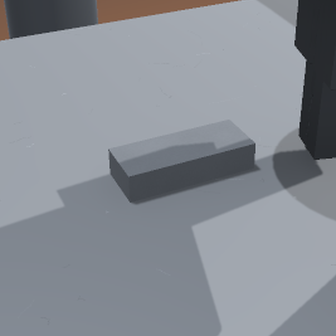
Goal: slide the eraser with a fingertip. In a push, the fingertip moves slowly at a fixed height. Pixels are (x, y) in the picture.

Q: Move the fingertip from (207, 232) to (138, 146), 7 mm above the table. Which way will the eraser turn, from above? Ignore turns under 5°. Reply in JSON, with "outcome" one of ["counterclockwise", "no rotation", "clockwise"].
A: {"outcome": "clockwise"}
